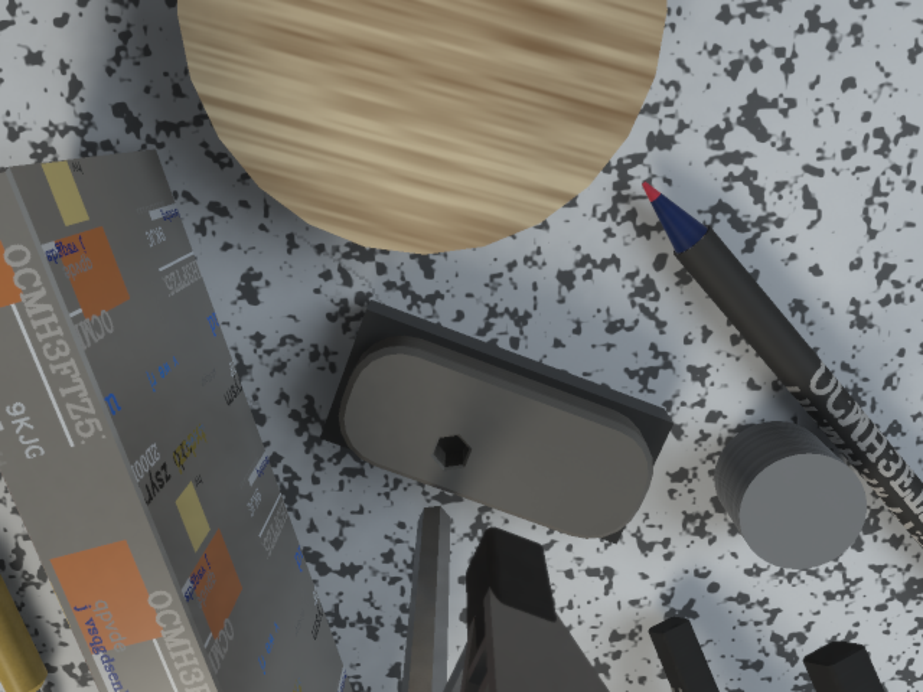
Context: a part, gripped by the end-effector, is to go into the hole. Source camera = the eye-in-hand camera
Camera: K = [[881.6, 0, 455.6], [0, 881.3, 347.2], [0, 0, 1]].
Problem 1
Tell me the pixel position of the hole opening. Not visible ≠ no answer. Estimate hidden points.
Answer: [451, 452]
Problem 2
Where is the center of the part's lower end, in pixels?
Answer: [434, 518]
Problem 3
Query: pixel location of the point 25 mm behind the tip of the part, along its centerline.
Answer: [430, 579]
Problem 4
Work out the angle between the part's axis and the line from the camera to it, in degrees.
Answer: 28
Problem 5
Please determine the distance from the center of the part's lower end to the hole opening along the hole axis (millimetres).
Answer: 2
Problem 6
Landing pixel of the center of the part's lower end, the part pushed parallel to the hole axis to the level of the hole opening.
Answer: [434, 514]
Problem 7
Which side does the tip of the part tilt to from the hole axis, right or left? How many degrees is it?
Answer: 1 deg left
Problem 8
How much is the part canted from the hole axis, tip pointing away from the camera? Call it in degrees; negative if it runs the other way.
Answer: -2
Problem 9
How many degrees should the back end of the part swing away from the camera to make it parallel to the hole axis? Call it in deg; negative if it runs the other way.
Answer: -2
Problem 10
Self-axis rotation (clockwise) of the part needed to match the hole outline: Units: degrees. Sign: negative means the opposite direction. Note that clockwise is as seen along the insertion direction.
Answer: -2
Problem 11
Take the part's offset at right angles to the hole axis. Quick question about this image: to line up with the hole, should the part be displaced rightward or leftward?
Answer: It should be displaced rightward.
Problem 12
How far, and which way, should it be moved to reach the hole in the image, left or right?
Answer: 3 mm right
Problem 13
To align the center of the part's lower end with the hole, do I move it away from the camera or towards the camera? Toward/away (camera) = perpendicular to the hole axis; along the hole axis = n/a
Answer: Towards
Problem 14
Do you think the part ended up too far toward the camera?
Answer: No
